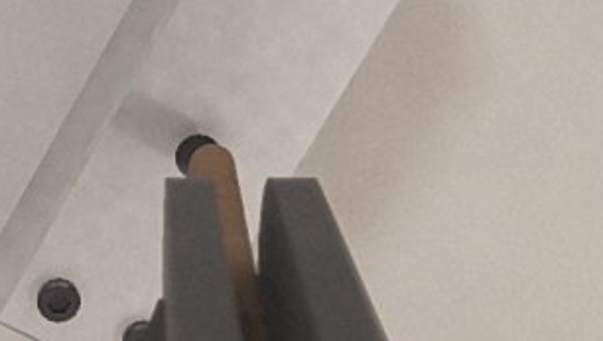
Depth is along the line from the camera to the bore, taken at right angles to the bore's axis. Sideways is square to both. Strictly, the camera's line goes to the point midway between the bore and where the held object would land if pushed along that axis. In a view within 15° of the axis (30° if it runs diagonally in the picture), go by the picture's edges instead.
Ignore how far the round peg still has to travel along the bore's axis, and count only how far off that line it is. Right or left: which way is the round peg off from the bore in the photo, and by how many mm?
Right, 1 mm
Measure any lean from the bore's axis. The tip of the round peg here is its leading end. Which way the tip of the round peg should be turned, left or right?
It should be turned to the left.
